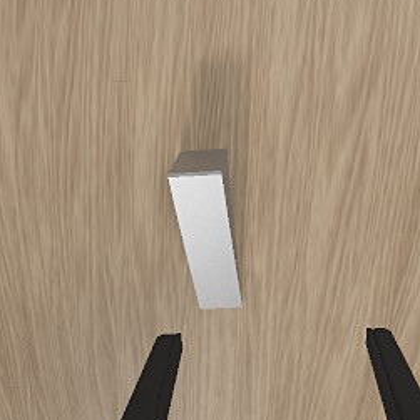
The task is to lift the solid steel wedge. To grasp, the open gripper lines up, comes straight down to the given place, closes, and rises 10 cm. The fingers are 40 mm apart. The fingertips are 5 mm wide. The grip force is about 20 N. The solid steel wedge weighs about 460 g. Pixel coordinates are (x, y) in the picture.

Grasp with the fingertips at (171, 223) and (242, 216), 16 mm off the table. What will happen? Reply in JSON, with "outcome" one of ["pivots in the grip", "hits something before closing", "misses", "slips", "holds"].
{"outcome": "holds"}
